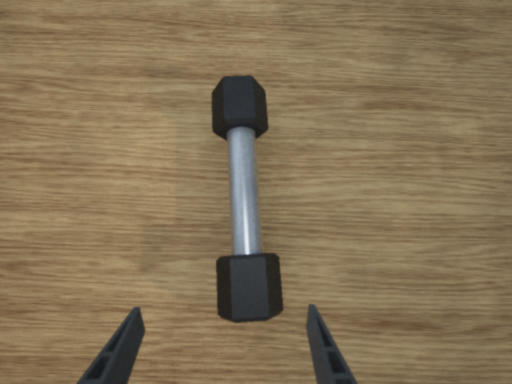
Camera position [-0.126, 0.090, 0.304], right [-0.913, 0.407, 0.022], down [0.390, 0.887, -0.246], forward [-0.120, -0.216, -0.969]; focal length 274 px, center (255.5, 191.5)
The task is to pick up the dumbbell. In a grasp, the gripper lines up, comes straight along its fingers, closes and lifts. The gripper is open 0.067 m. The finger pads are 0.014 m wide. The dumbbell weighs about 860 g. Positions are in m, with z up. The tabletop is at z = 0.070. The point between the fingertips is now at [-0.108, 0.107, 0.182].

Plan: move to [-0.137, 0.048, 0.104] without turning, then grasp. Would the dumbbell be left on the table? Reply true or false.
true

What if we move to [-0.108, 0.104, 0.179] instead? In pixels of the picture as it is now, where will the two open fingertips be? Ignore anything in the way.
[143, 311] and [302, 308]

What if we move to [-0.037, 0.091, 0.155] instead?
[11, 342] and [151, 339]

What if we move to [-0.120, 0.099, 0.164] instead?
[175, 284] and [313, 282]

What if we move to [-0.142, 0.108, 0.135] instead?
[229, 279] and [343, 277]

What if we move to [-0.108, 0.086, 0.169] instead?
[139, 270] and [281, 268]

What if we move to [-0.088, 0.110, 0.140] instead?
[136, 326] and [260, 324]

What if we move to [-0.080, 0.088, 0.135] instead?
[114, 292] and [231, 290]

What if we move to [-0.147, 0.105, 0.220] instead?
[221, 282] and [448, 278]
